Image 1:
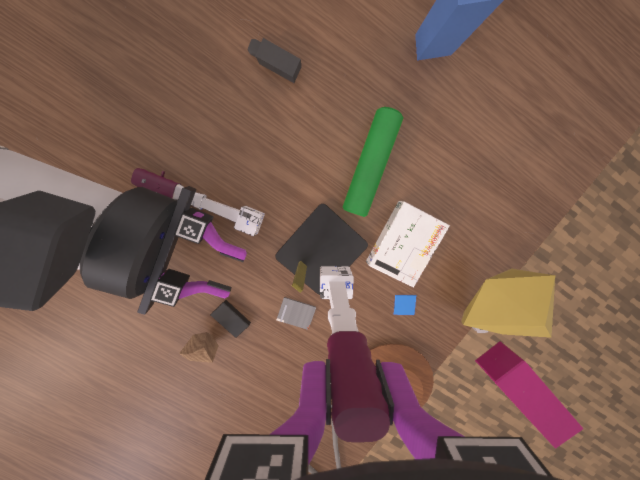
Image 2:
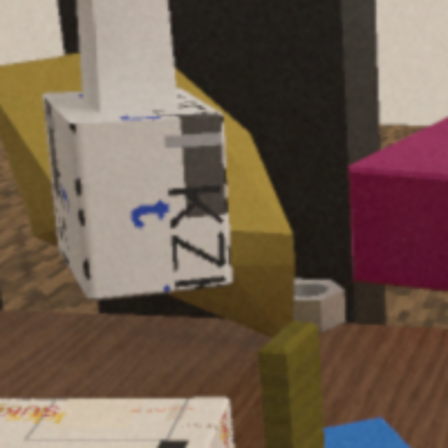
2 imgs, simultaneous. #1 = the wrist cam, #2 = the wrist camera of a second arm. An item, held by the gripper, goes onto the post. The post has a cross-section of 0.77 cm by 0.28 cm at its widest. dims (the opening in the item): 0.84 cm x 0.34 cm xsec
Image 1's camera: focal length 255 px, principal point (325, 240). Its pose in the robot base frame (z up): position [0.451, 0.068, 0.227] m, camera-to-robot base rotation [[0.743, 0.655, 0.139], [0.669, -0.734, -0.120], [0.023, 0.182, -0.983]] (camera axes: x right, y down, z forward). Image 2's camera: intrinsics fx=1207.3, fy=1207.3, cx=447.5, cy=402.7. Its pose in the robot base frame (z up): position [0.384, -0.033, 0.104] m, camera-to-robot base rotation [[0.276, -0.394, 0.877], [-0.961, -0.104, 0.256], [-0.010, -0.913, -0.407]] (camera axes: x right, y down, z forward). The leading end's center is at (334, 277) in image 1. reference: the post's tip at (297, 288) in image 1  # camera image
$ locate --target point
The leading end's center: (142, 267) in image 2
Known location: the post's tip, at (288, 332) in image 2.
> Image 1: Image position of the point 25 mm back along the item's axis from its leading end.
(337, 292)
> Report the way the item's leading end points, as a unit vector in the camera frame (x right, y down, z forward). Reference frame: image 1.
[-0.03, -0.22, 0.98]
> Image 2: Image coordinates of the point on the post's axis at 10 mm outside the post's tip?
(281, 229)
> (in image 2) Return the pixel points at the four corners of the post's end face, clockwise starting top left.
(265, 344), (293, 320), (310, 321), (282, 346)
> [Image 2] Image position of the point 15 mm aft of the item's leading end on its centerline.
(131, 127)
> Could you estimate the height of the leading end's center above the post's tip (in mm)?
0.5
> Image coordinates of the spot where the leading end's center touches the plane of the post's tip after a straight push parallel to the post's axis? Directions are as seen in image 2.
(143, 271)
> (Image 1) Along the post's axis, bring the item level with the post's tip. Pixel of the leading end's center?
(334, 276)
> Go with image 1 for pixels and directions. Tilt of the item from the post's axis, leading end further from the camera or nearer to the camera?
nearer
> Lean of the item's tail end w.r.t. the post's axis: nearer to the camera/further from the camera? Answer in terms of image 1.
further
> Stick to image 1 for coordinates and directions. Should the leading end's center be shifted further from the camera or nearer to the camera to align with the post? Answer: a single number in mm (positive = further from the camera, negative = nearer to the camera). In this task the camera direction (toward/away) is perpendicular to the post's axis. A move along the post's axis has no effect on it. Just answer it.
8.9
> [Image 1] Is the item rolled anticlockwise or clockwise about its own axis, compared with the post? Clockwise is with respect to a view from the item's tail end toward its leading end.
anticlockwise
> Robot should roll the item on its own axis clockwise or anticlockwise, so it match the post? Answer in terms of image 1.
clockwise
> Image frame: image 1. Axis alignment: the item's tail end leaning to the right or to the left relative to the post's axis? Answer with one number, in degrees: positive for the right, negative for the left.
0
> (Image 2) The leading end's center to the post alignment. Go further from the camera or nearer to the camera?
nearer
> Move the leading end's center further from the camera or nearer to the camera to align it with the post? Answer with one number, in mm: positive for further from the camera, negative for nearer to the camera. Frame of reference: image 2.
-22.5
